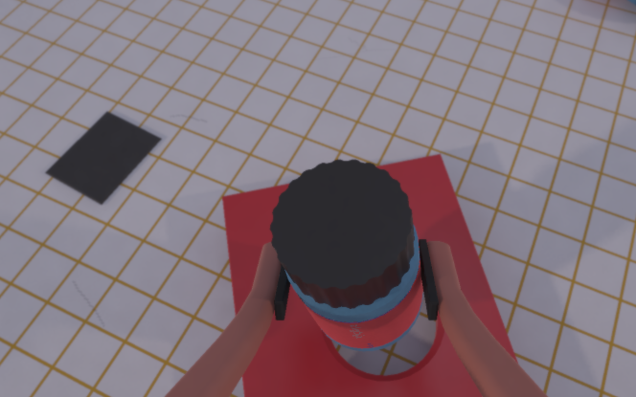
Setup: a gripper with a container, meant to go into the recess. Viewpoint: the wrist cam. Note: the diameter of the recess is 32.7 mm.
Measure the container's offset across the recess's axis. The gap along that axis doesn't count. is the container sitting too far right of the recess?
no
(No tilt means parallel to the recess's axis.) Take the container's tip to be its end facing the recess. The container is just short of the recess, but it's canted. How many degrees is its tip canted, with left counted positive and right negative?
-7°
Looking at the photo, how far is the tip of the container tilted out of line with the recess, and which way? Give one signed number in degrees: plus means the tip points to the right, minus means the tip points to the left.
7°
